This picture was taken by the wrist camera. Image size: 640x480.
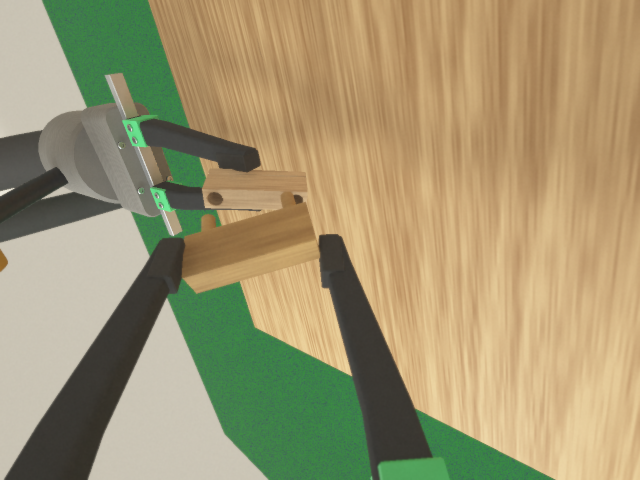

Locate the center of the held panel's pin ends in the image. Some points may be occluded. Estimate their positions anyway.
[247, 207]
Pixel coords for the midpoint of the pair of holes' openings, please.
[256, 200]
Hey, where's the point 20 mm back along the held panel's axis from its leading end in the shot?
[250, 235]
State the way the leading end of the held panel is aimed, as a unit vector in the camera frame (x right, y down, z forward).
[-0.22, -0.74, 0.64]
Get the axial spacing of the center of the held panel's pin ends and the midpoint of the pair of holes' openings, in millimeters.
4
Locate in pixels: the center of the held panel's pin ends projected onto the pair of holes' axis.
[255, 204]
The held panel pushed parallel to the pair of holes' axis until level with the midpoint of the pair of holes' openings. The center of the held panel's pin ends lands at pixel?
[248, 202]
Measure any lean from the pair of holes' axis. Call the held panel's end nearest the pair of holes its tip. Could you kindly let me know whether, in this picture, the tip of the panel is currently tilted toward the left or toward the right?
The tip is tilted toward the left.
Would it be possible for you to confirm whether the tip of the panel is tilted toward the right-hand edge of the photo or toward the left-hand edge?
It is tilted toward the left-hand edge.
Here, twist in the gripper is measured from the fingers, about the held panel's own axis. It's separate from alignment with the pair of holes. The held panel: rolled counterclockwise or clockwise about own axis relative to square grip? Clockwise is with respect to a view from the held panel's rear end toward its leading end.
counterclockwise
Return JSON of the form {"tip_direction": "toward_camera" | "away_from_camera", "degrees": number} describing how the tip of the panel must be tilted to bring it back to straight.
{"tip_direction": "away_from_camera", "degrees": 7}
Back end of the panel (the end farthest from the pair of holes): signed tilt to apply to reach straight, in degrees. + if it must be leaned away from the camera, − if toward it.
-7°
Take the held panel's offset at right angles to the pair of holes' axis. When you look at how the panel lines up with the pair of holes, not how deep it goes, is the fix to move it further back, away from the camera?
No
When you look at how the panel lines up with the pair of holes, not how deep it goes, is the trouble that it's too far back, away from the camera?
Yes
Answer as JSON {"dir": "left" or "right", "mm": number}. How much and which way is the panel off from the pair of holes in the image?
{"dir": "left", "mm": 4}
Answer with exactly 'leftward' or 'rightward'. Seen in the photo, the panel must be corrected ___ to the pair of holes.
rightward
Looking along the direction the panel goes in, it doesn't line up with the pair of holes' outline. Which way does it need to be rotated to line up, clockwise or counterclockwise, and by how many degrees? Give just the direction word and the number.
clockwise 16
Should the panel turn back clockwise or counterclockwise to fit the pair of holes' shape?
clockwise
